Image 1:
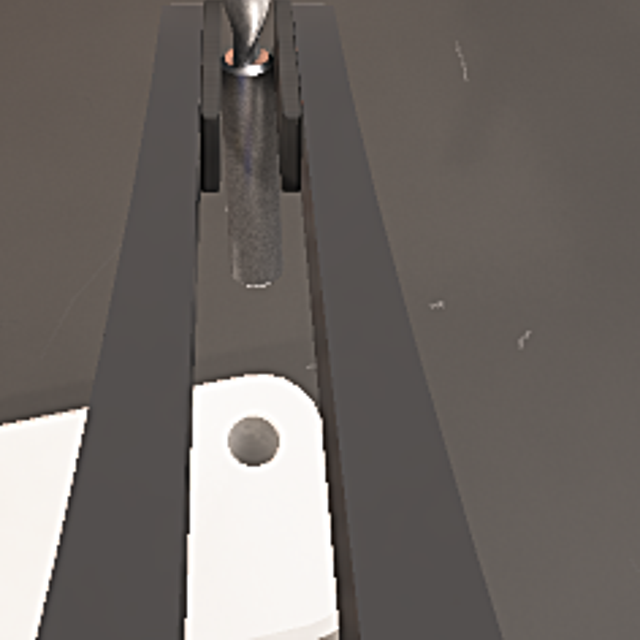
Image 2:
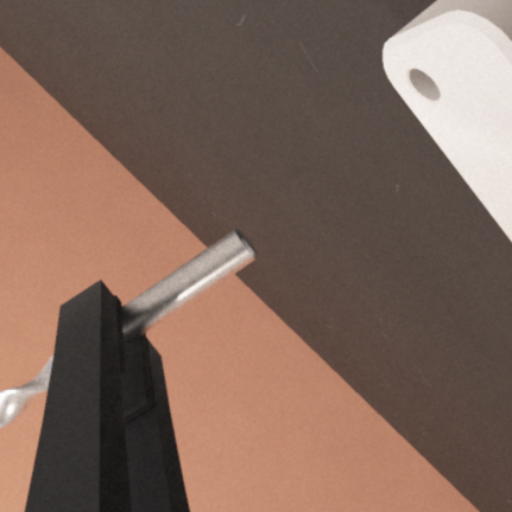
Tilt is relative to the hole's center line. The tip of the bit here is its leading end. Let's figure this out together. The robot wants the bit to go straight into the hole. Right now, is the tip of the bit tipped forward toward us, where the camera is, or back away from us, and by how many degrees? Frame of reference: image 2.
Forward toward us, 19 degrees.
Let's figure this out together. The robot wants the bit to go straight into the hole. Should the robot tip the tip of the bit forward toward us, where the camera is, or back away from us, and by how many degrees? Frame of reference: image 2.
Back away from us, 19 degrees.
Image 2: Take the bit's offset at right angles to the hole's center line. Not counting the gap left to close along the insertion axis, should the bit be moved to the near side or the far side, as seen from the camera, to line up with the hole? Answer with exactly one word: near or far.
far
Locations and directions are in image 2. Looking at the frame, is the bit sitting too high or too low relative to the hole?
Too low
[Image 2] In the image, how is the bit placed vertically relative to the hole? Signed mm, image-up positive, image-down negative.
-2 mm
